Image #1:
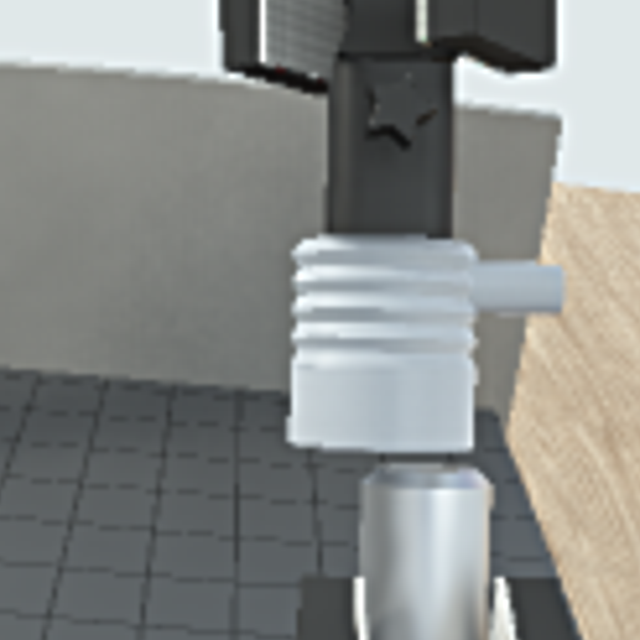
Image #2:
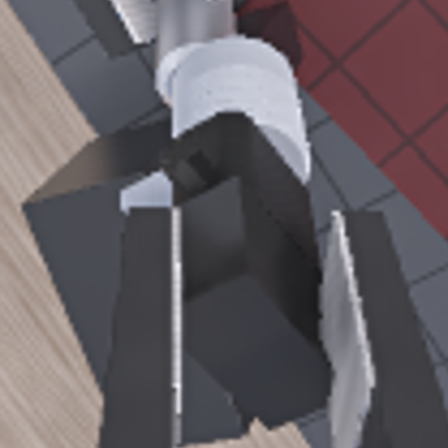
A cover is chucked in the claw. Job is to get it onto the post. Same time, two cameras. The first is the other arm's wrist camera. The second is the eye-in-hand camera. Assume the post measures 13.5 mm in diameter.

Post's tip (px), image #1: (426, 467)
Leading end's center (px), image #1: (381, 446)
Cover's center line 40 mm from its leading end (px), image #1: (388, 70)
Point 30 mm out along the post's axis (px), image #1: (430, 178)
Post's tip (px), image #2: (199, 85)
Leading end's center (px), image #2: (233, 89)
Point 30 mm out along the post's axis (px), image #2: (206, 206)
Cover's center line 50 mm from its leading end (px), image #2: (255, 325)
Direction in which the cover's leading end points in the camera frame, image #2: [0.03, -0.54, 0.84]
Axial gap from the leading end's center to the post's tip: 2 mm
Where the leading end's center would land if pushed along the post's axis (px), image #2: (232, 82)
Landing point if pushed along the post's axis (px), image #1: (380, 465)

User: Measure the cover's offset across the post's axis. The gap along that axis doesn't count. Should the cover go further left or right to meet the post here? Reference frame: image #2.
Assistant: left

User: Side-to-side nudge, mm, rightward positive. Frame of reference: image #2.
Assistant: -5 mm

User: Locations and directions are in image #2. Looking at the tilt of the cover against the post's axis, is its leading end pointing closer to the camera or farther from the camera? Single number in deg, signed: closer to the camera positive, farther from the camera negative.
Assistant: 1
